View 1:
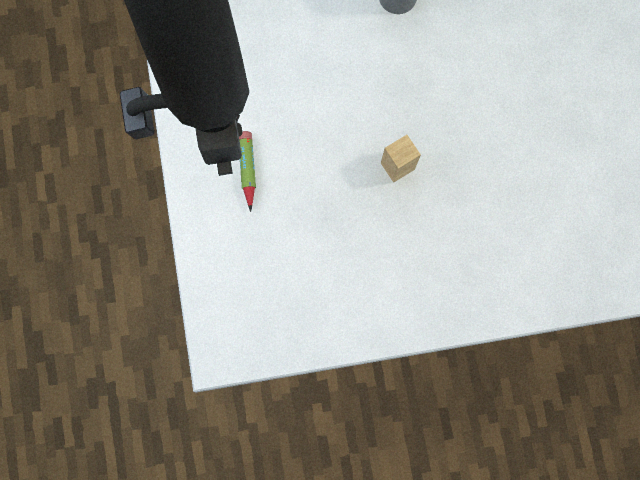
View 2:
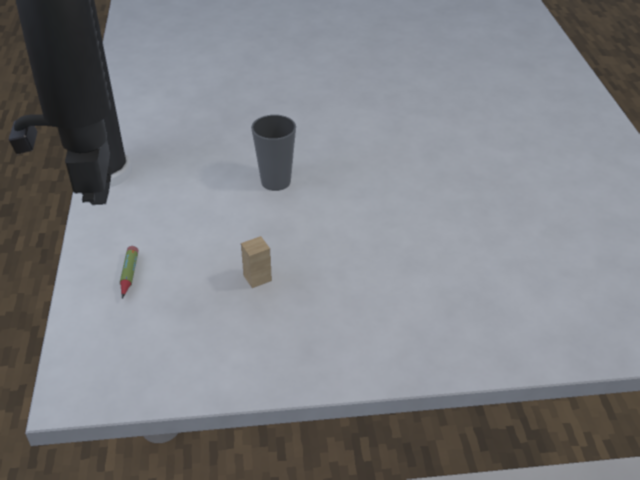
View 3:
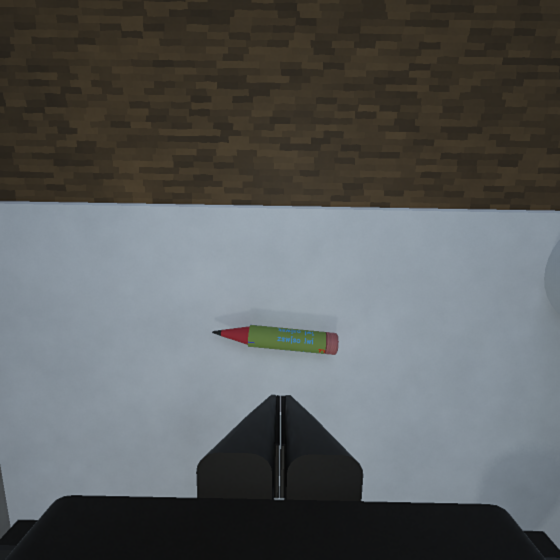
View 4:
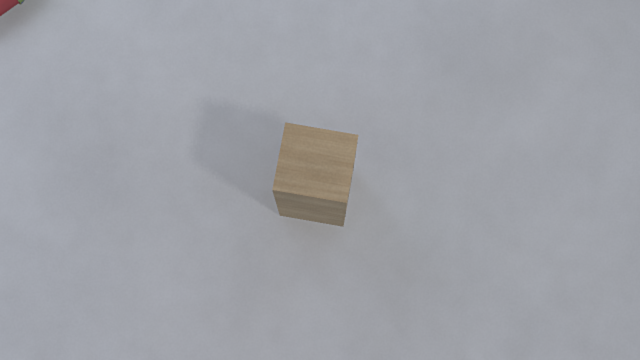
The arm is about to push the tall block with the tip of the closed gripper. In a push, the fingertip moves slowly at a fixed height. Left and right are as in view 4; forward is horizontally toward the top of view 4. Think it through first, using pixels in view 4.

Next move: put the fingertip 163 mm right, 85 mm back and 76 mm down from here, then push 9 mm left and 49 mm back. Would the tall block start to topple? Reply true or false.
Center of mass: (316, 178)
Path: (334, 61) to (313, 172)
The push is 59 mm up, and the edge of the base is 15 mm past the center of mass.
Tipping takes table friction over about 0.3, and most tables have more.
Answer: true
